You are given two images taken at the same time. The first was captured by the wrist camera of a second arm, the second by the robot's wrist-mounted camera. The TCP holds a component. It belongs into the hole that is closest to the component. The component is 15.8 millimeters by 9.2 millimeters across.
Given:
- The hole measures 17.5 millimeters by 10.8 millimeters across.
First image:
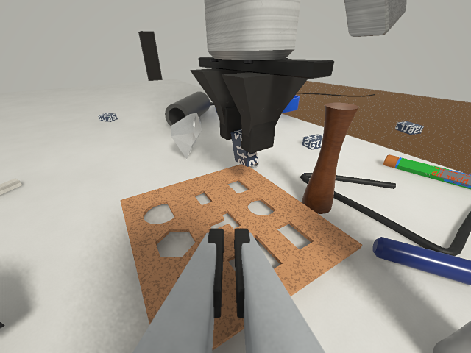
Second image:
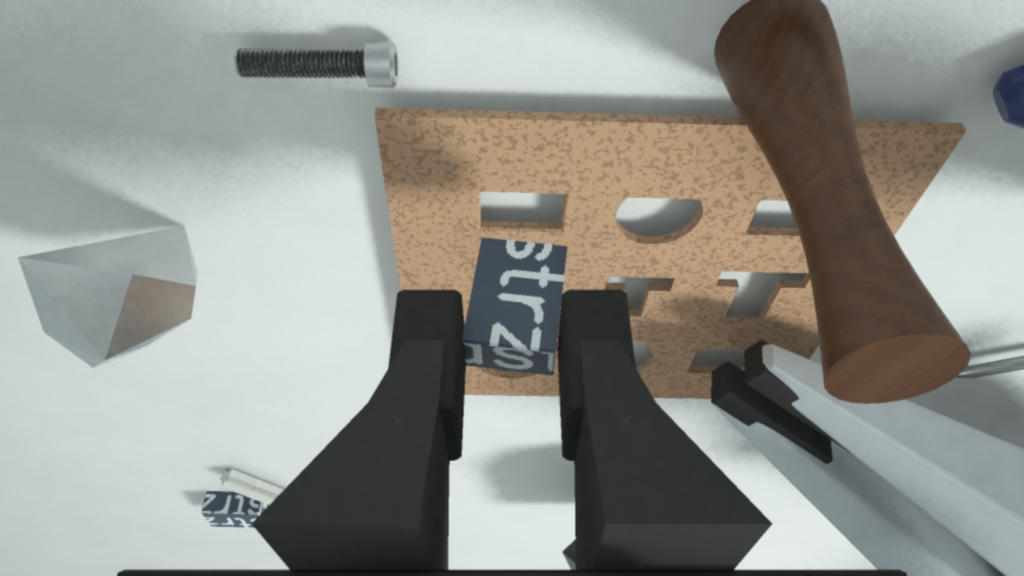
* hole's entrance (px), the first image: (237, 185)
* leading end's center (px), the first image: (246, 162)
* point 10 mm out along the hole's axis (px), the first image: (237, 174)
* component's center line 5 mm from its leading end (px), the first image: (245, 155)
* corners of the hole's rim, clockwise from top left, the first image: (225, 182), (237, 178), (250, 188), (237, 193)
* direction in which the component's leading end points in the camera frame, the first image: [0.15, 0.87, 0.47]
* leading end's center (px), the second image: (524, 254)
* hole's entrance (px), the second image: (521, 212)
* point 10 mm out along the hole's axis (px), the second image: (522, 248)
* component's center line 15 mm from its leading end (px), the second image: (514, 323)
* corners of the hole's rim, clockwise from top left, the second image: (480, 193), (565, 195), (560, 230), (480, 229)
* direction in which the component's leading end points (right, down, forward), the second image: [0.13, -0.83, 0.54]
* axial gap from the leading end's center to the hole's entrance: 17.6 mm
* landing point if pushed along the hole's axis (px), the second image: (523, 188)
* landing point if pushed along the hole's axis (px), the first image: (245, 182)

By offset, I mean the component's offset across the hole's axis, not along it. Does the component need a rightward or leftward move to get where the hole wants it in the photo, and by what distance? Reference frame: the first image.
Leftward, 6.0 mm

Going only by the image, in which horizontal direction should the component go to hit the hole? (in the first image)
Leftward

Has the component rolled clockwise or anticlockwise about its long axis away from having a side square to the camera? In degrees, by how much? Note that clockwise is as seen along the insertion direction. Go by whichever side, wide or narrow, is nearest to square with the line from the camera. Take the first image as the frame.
33° anticlockwise

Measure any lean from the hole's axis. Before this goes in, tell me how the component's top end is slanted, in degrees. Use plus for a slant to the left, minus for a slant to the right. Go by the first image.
+8°

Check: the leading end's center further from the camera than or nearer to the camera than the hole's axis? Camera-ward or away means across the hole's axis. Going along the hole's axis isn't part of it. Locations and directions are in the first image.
further

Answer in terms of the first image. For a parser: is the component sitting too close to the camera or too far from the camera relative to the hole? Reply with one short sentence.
It is too far from the camera.

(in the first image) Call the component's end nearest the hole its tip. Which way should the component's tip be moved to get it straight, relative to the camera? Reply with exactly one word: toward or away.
away

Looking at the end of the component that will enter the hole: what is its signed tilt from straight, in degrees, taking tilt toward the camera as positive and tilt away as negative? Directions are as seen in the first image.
4°

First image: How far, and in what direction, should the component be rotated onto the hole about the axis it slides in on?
2 degrees clockwise

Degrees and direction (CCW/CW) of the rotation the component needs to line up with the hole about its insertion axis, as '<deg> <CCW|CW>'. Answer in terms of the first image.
2 CW
